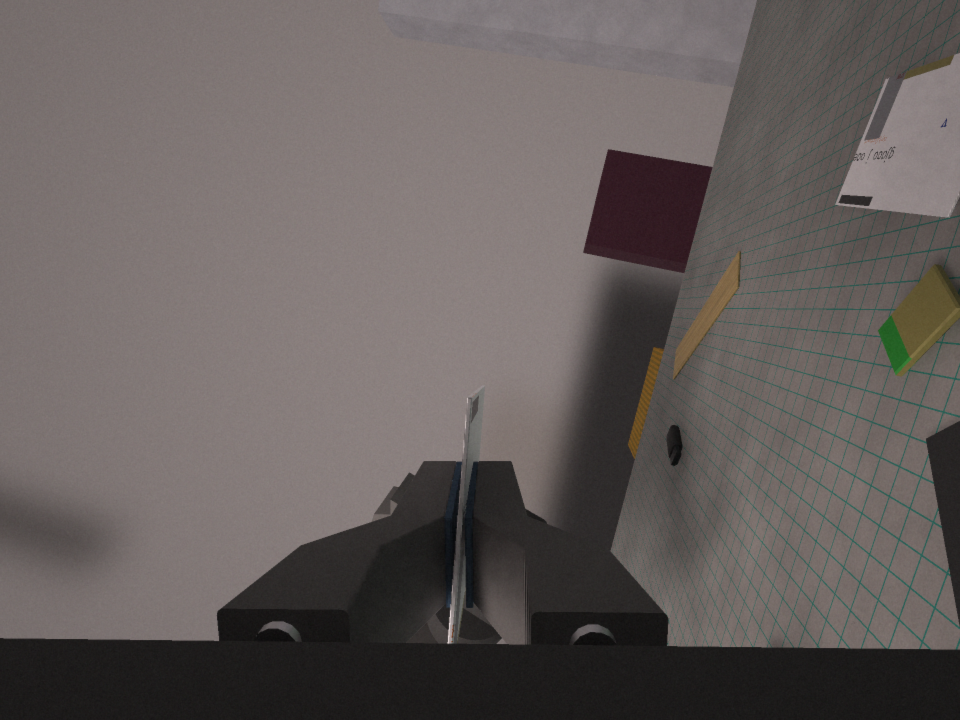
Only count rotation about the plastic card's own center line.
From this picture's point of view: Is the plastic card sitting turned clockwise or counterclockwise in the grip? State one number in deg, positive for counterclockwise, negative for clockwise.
-5

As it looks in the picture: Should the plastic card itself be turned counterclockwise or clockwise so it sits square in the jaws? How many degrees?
Counterclockwise, 5°
